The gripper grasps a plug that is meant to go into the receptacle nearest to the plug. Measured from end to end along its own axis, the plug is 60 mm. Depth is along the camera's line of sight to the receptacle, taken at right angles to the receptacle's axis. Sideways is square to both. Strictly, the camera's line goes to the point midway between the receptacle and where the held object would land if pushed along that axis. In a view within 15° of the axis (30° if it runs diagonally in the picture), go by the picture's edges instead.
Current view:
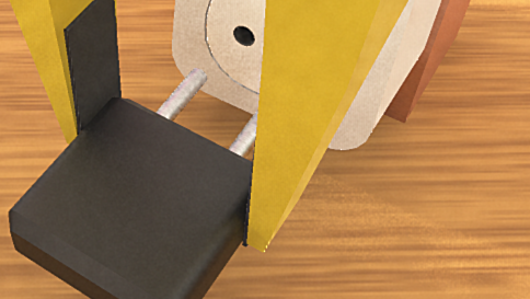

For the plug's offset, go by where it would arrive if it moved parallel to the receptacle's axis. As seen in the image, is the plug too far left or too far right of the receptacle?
Too far left
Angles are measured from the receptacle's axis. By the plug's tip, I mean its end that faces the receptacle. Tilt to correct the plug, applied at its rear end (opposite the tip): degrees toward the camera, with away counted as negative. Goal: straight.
7°
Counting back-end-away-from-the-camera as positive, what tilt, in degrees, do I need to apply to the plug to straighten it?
-7 degrees
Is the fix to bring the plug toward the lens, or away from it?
Toward the lens, 4.3 mm.
